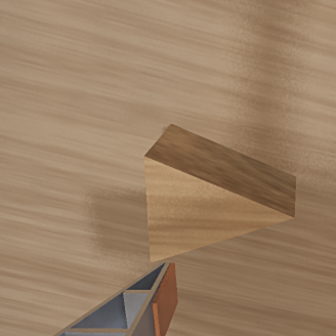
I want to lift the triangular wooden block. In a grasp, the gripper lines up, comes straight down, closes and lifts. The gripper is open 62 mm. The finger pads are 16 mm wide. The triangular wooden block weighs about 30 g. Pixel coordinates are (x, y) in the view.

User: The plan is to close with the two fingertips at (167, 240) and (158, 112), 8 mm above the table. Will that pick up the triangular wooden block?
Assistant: Yes
